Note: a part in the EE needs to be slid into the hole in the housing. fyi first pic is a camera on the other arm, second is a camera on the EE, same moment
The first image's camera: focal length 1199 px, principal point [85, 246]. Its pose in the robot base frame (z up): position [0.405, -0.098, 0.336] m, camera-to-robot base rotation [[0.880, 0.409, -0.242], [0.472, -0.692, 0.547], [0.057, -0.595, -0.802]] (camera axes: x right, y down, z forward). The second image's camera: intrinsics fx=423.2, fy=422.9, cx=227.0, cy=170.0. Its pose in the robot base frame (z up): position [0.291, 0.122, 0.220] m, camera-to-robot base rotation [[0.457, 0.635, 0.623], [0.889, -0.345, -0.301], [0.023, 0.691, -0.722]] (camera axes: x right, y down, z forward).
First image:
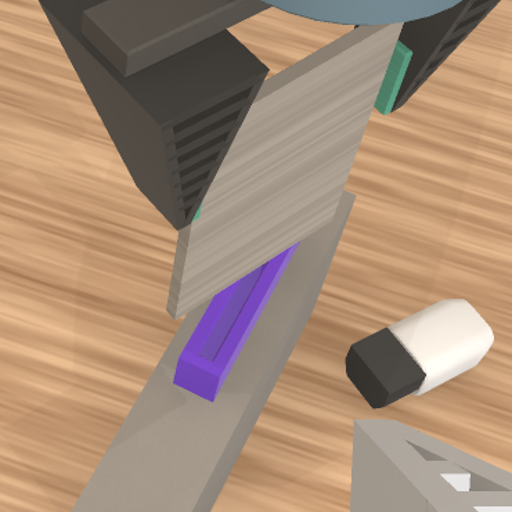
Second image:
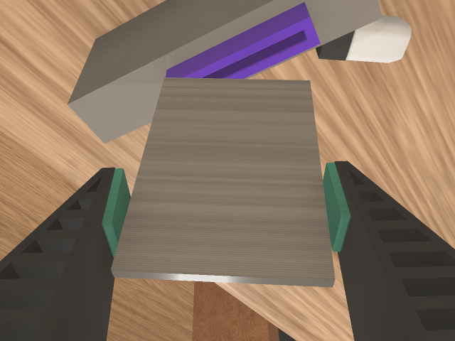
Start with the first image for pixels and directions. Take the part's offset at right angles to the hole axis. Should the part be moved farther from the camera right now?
Yes
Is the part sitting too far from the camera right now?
No
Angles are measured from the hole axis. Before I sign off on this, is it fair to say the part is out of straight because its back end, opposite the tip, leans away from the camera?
No
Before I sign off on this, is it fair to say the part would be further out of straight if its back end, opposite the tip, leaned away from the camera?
No
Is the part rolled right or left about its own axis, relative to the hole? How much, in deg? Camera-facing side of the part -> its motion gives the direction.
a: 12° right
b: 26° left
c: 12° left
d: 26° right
b
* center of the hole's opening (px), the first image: [247, 282]
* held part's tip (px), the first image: [251, 264]
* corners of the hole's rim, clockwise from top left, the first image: [278, 212], [291, 217], [212, 359], [198, 353]
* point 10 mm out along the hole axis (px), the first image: [253, 260]
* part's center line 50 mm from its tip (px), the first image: [281, 151]
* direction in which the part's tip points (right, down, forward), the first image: [-0.02, 0.52, 0.85]
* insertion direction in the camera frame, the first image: [-0.06, 0.60, 0.80]
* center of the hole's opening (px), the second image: [239, 65]
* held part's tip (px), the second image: [236, 82]
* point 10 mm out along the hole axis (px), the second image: [240, 79]
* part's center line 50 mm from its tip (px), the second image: [228, 184]
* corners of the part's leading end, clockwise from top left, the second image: [164, 77], [310, 79], [308, 88], [165, 85]
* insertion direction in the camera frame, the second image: [-0.02, -0.69, 0.72]
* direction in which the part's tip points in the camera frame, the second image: [0.06, -0.73, 0.68]
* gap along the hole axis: 10.4 mm
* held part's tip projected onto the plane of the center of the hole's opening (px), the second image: [235, 67]
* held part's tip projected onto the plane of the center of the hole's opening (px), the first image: [244, 287]
